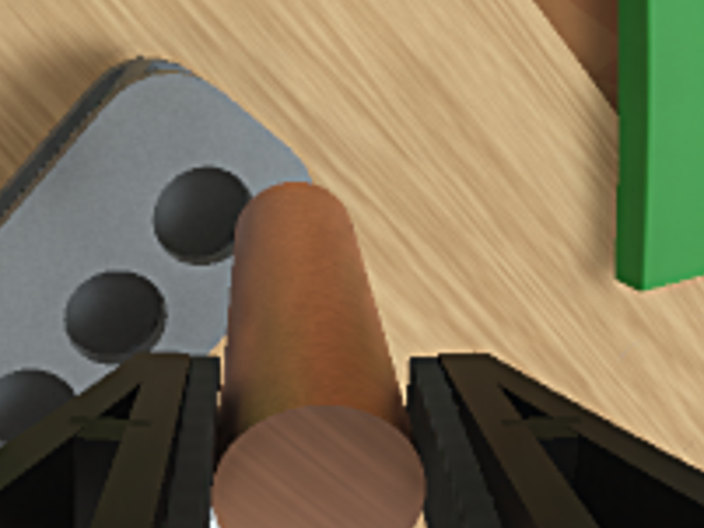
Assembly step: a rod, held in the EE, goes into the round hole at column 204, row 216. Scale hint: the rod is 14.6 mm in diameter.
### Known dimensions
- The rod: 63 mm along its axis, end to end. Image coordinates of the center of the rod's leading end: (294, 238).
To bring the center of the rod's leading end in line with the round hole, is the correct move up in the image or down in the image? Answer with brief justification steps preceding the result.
Tip at (294, 238), round hole at (204, 216)
Gap along the axis ≈ 37.9 mm
Pushed straight in, it lands at (216, 168)
Its miss has a component of 47.7 px up in the image
Scale that way ≈ 6.16 px/mm
Offset = 47.7 / 6.16 = 7.7 mm
Answer: Down
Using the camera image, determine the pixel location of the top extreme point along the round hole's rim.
(204, 166)
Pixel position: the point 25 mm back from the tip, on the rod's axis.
(301, 309)
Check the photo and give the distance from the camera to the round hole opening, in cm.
17.4 cm
